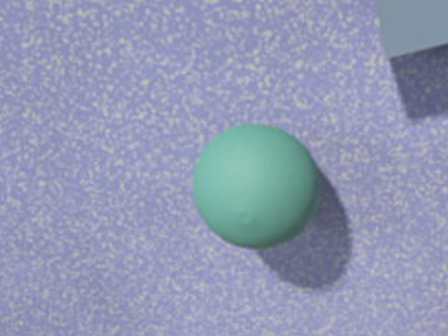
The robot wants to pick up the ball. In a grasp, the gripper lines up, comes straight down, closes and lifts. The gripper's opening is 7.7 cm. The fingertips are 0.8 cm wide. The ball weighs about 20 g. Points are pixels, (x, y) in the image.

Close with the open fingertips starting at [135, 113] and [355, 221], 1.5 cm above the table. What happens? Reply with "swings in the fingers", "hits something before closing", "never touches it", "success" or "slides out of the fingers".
success
